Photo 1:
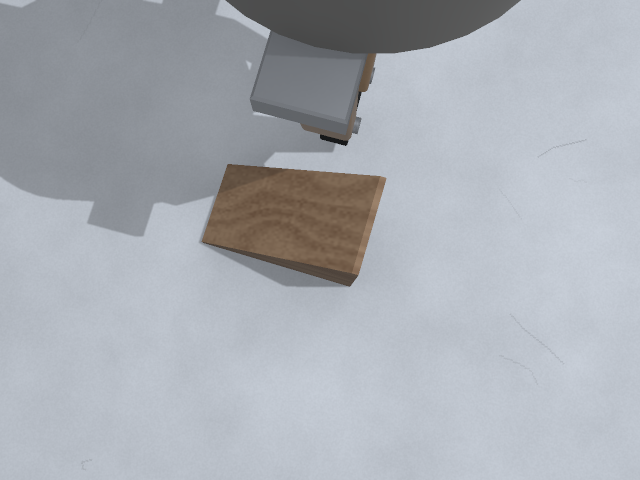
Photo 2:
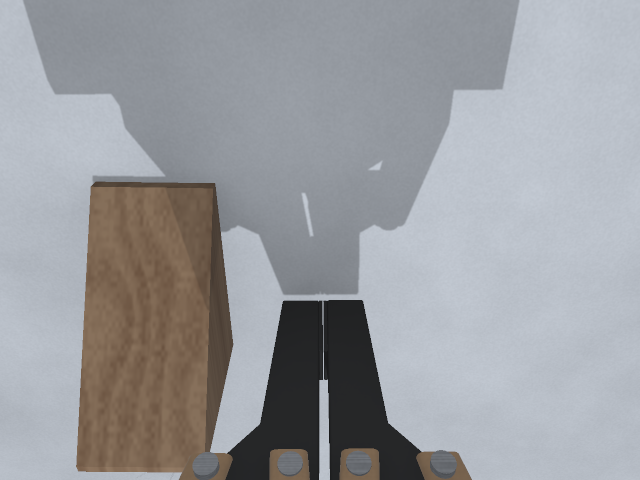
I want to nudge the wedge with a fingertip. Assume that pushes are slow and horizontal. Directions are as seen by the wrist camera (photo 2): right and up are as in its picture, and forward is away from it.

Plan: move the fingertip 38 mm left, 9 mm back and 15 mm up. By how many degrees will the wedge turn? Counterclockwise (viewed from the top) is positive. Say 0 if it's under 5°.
40

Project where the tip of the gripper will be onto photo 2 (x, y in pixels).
(174, 263)

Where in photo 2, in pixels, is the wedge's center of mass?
(161, 329)

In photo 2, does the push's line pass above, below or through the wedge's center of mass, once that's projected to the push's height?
Above it

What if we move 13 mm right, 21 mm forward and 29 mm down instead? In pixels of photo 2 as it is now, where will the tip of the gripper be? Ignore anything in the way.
(362, 394)
